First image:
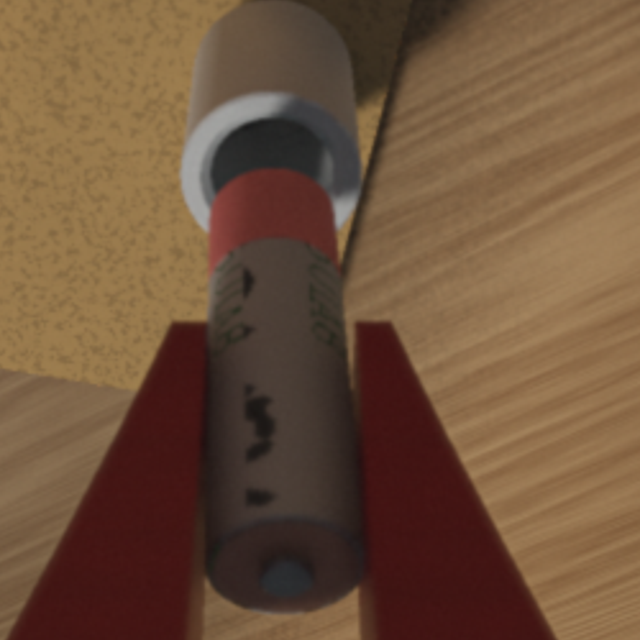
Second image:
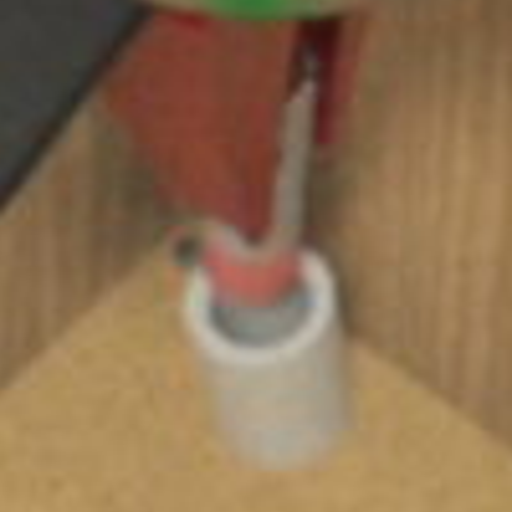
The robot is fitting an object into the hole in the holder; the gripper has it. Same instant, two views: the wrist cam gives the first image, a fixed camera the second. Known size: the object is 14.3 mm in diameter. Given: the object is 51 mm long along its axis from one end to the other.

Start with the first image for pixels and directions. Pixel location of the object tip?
(272, 218)
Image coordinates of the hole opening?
(271, 179)
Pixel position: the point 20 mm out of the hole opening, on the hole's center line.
(270, 263)
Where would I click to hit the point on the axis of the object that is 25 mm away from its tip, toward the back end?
(278, 371)
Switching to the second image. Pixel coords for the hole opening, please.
(258, 297)
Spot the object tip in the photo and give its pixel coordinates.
(248, 258)
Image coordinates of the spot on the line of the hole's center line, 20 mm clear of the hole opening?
(241, 221)
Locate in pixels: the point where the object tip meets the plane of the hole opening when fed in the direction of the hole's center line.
(257, 296)
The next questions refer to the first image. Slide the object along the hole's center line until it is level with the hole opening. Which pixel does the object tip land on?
(272, 177)
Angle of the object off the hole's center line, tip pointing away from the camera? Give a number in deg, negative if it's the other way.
-9
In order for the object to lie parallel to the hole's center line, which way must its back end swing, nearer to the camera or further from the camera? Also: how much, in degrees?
Nearer, 9°
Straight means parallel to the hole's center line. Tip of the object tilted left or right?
Left
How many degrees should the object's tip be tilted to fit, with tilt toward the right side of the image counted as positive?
2°
